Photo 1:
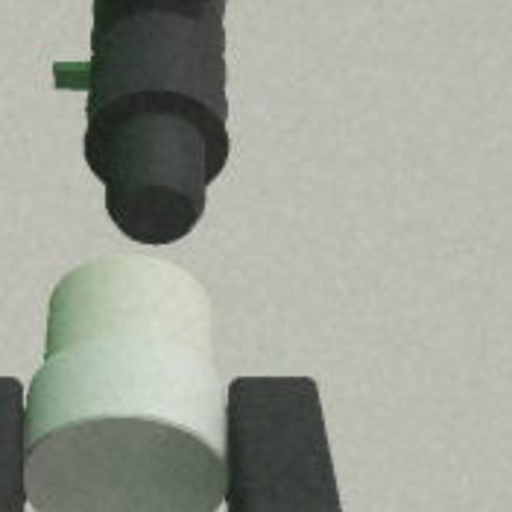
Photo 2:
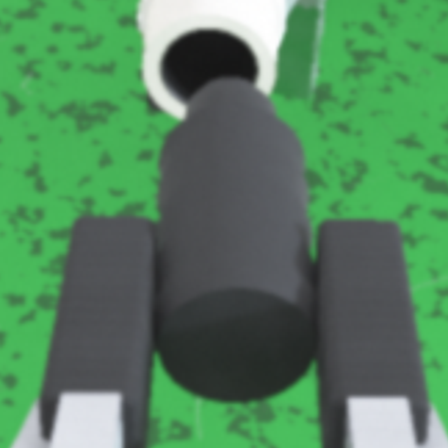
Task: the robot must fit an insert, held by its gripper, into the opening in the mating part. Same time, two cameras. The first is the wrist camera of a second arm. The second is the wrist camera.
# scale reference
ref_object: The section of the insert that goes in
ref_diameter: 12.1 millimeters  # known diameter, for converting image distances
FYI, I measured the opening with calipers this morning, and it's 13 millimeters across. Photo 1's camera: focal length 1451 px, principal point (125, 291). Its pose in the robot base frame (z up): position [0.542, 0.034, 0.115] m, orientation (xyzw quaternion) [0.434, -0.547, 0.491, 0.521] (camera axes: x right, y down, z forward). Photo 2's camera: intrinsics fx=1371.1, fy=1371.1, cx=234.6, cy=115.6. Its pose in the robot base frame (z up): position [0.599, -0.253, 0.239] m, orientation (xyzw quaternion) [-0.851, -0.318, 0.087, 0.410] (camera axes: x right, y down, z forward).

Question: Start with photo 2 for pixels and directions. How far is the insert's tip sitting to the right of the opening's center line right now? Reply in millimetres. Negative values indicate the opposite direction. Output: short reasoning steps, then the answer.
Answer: Tip at (230, 109), opening at (209, 70)
Gap along the axis ≈ 13.3 mm
Pushed straight in, it lands at (231, 55)
Its miss has a component of 21.6 px right
Scale that way ≈ 7.17 px/mm
Offset = 21.6 / 7.17 = 3.0 mm
Answer: 3.0
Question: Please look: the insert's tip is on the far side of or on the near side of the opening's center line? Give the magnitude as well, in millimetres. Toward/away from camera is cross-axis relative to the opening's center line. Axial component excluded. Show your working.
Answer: Photo 2: tip at (230, 109), opening at (209, 70)
Photo 1: tip at (154, 215), opening at (129, 313)
Let g be the gap along the axis, d the offset away from photo 2's camera, and s the offset to the right in photo 2
s ≈ 3.0 mm
In photo 2 it looks 5.0 mm out along the axis: 0.55 g + 0.84 d - 0.01 s = 5.0
In photo 1 it looks 11.6 mm out along the axis: 0.72 g + 0.01 d + 0.69 s = 11.6
Solving: g = 13.3 mm, d = -2.7 mm
Answer: Near side, 2.7 mm
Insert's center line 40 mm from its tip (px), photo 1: (158, 13)
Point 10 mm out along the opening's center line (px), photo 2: (207, 111)
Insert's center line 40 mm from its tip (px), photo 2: (236, 321)
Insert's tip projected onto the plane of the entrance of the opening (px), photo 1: (153, 295)
